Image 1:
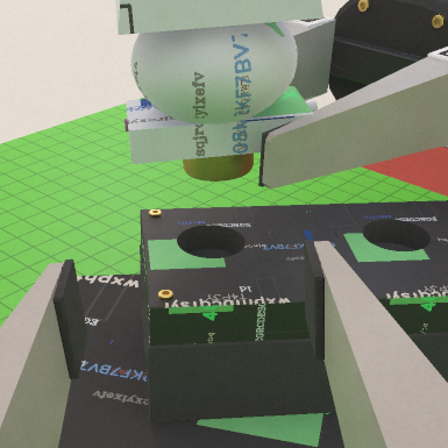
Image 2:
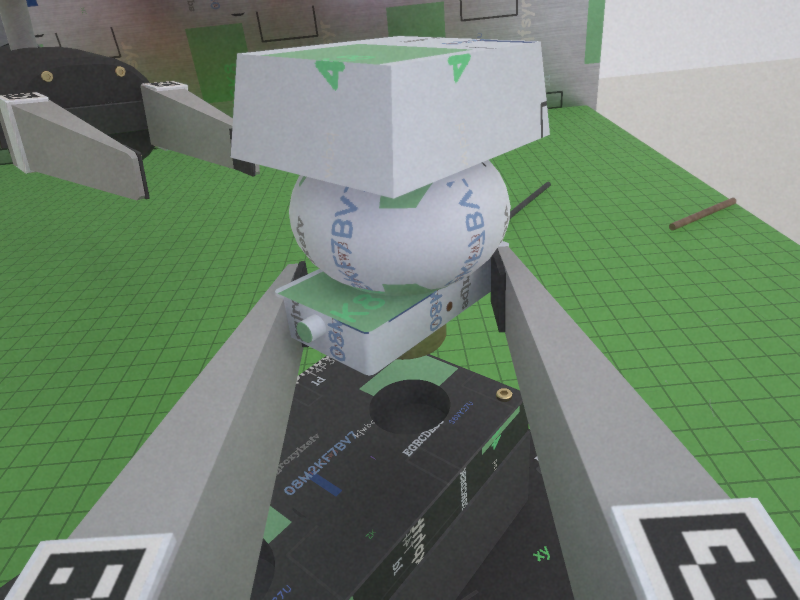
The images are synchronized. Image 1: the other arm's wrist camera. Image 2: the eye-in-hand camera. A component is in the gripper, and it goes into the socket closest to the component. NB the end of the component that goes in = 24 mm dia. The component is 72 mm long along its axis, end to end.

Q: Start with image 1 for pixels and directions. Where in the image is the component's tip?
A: [218, 167]
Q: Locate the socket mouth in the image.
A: [211, 241]
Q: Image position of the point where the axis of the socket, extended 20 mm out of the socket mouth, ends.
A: [213, 190]
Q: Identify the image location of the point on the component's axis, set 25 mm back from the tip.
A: [215, 95]
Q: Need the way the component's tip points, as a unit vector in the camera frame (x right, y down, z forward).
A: [0.06, 0.84, 0.54]
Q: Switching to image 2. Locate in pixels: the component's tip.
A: [402, 335]
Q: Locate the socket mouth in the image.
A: [409, 405]
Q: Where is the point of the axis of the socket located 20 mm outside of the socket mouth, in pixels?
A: [403, 351]
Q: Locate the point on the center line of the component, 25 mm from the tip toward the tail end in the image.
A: [400, 251]
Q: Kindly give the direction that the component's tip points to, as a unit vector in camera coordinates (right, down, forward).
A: [0.02, 0.87, 0.48]
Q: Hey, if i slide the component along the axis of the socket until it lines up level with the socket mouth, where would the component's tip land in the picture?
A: [410, 411]
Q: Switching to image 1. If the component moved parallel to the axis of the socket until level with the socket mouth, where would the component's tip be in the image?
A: [215, 238]
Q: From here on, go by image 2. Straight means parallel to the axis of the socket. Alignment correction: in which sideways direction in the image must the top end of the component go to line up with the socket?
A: Left
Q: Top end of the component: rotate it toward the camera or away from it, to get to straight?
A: Toward
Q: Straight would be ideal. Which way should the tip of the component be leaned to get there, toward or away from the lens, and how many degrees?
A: Away from the lens, 2°
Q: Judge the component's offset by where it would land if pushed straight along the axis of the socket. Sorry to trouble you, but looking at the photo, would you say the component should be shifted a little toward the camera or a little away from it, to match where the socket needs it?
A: away
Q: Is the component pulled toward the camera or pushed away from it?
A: pulled
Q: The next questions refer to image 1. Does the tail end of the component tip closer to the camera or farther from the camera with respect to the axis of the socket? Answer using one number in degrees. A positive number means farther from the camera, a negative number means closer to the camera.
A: 1
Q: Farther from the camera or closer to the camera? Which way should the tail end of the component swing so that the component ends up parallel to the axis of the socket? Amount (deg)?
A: 1 degree closer
